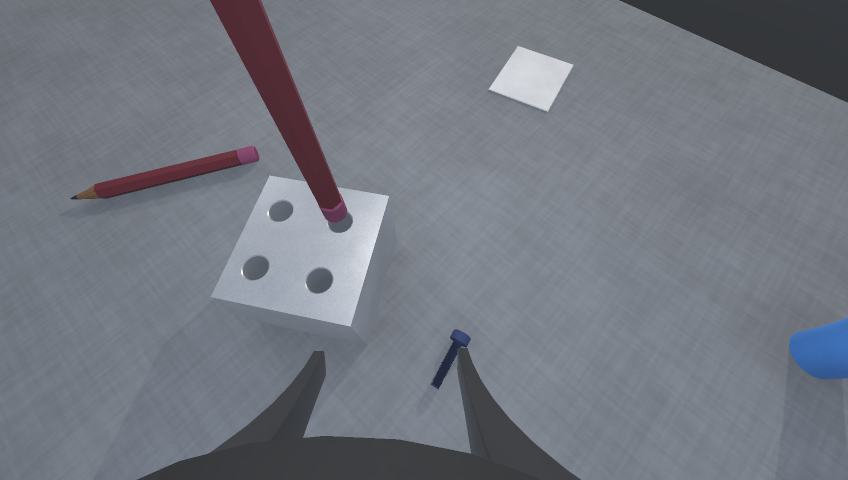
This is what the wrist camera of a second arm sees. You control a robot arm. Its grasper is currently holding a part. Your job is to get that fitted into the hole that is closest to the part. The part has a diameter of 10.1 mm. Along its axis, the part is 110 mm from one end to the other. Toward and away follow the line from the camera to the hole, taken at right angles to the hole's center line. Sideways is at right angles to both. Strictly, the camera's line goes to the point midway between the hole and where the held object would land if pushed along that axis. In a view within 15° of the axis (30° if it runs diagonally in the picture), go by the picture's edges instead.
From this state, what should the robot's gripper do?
It's lined up and straight, so slide it straight in.
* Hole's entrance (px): (339, 221)
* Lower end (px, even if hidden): (336, 213)
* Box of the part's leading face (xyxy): [326, 205, 345, 221]
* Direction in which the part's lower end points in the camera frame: [0.01, 0.44, 0.90]
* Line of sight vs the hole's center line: 32°
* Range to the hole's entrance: 16.2 cm
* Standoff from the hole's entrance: 7 mm
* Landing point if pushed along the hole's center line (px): (339, 221)
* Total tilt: 0°
